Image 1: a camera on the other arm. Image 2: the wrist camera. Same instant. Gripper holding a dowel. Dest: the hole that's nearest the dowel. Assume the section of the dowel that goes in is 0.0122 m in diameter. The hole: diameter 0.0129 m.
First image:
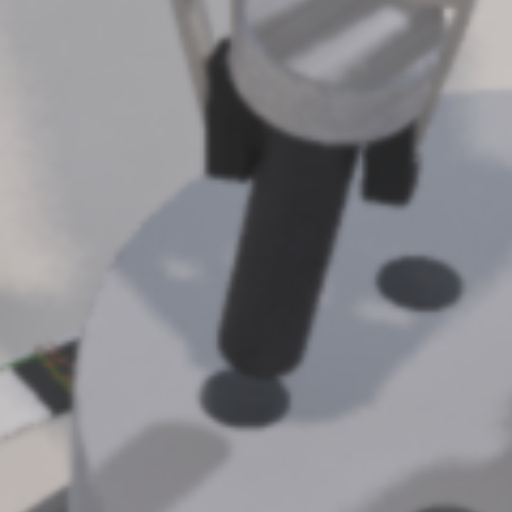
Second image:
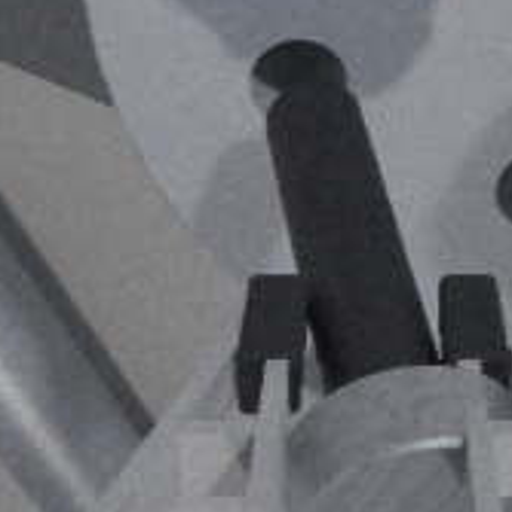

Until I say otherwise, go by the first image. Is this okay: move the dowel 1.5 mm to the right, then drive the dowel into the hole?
Not yet. That move goes the wrong way. Swing the dowel's tail end 5 degrees to the left and 11 degrees further from the camera, pivoting on its tip. Shift the dowel 1.5 mm to the left. Then slide it straight in.

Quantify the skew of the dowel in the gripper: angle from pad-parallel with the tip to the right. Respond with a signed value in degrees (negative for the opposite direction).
-11

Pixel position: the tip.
(261,343)

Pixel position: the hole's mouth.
(244,398)

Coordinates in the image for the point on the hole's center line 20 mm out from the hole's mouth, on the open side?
(256,286)

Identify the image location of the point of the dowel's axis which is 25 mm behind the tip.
(291,223)

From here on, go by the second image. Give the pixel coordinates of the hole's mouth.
(298,84)

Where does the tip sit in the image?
(313,120)

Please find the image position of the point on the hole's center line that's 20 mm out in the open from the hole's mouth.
(303,159)

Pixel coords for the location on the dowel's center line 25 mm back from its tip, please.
(349,255)

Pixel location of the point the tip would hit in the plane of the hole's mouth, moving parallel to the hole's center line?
(310,83)

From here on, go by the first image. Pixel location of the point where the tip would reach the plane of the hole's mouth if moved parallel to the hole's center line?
(255,400)
